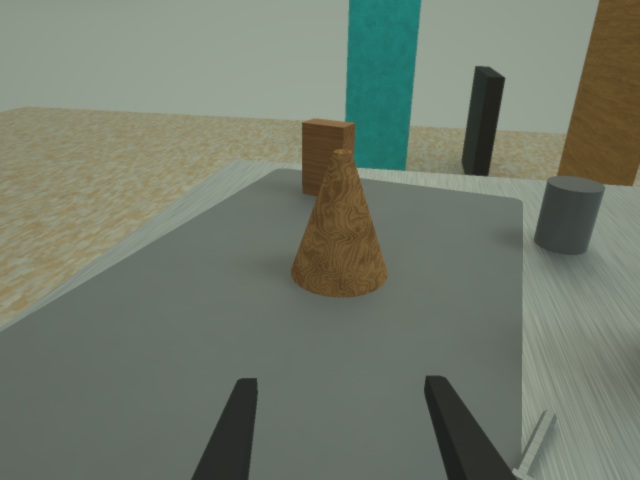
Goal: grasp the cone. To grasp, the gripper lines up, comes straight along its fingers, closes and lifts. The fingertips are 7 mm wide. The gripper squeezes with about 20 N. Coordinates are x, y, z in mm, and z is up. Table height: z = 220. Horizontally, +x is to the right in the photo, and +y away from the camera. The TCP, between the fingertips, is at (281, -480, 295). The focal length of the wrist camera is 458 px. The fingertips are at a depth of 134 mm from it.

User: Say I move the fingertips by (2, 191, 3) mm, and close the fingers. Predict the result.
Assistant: It slips out as the fingers close.
